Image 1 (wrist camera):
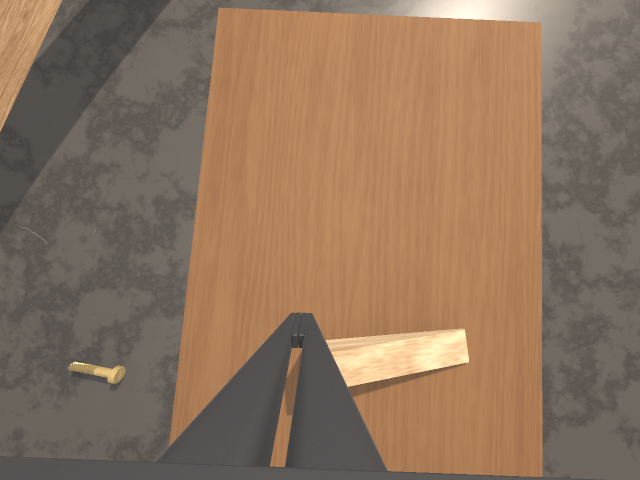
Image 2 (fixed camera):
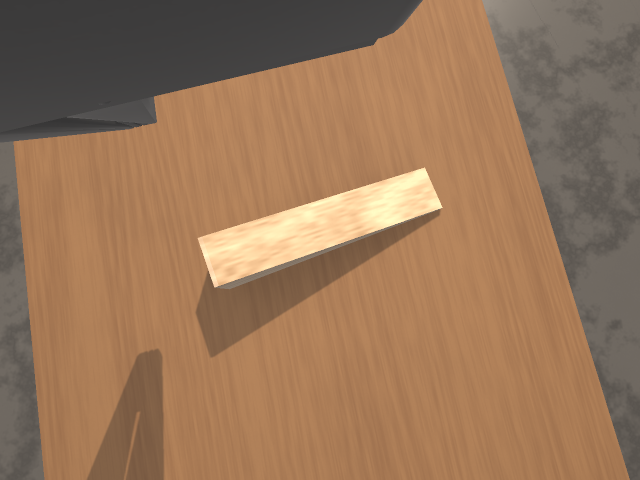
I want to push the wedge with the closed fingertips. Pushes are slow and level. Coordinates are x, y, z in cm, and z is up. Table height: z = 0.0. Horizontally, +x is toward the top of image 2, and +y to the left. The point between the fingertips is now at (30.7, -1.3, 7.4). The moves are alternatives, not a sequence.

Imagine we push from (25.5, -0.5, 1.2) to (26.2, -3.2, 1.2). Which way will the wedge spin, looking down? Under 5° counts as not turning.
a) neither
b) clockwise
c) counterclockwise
a

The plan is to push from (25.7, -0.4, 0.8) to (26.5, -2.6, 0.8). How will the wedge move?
It slides along with almost no turn.

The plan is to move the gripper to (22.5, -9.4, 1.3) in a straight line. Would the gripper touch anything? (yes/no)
no

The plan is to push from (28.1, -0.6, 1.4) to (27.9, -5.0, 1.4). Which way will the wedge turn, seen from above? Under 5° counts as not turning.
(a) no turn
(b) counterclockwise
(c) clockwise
b

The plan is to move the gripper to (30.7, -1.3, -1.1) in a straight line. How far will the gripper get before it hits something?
About 7.3 cm

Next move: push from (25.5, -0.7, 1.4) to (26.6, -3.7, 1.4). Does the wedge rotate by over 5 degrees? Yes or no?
No

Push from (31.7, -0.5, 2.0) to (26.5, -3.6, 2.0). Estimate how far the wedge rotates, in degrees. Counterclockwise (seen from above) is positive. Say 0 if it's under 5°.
16

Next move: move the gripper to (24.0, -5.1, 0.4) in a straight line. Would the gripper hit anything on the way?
Yes

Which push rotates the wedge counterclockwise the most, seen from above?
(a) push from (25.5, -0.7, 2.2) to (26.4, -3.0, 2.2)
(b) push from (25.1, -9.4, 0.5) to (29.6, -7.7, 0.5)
(b)

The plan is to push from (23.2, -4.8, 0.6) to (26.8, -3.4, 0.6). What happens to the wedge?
It slides, and turns clockwise by about 15° (seen from above).

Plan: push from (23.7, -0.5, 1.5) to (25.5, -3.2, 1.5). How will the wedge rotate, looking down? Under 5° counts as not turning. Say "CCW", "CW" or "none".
none

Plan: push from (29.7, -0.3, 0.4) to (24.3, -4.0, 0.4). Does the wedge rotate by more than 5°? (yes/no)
yes

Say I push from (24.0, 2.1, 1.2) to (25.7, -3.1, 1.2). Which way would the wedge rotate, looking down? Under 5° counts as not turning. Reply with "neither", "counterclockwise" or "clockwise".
neither

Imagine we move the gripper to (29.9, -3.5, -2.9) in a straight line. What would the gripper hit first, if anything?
The table
